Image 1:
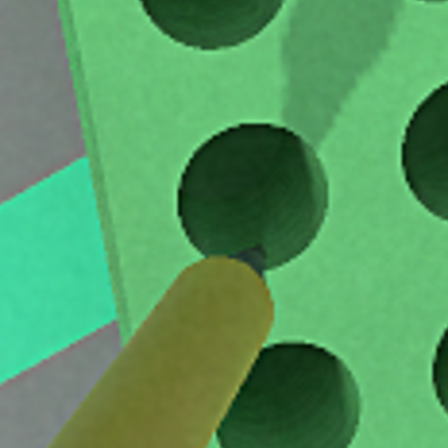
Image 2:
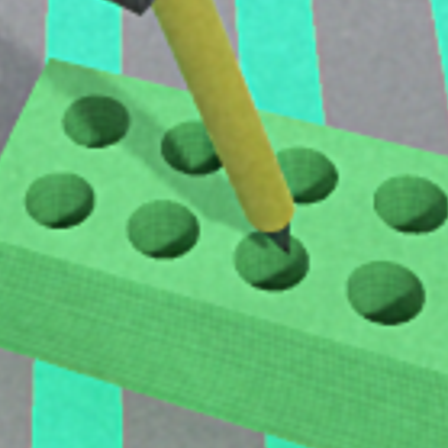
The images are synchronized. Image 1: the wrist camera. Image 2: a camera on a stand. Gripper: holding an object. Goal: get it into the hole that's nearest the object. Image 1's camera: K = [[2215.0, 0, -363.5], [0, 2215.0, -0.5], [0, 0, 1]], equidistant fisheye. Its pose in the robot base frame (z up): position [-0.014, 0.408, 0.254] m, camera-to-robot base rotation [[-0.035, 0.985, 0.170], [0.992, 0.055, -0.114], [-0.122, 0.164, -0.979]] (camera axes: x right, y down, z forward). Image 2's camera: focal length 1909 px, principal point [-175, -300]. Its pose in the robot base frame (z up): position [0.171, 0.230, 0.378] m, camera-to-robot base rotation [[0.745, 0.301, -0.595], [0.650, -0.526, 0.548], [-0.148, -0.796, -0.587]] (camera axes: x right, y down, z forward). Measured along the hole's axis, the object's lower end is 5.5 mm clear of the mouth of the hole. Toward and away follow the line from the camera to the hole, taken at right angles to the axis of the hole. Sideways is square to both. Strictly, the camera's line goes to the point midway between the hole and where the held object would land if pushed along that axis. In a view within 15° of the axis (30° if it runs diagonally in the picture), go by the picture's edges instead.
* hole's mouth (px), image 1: [253, 198]
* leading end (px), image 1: [258, 249]
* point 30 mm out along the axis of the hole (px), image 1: [303, 285]
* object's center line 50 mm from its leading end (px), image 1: [155, 409]
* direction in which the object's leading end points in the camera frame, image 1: [0.42, -0.14, 0.90]
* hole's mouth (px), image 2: [271, 260]
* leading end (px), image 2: [287, 251]
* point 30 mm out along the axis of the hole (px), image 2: [269, 165]
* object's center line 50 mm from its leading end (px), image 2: [243, 146]
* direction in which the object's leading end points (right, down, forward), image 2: [0.34, 0.60, 0.73]
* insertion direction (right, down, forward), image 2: [0.15, 0.80, 0.59]
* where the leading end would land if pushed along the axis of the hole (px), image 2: [287, 268]
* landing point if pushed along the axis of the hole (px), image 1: [250, 234]
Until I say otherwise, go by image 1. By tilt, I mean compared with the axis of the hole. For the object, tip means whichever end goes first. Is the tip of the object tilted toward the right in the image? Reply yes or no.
yes
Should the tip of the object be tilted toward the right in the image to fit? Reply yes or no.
no
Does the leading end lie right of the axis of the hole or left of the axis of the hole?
left
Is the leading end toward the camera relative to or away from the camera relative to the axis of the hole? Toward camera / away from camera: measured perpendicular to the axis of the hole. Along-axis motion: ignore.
away
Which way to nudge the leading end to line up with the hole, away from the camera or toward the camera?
toward
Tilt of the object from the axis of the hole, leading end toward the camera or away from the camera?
away
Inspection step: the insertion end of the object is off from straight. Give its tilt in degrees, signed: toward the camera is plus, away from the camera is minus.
-10°
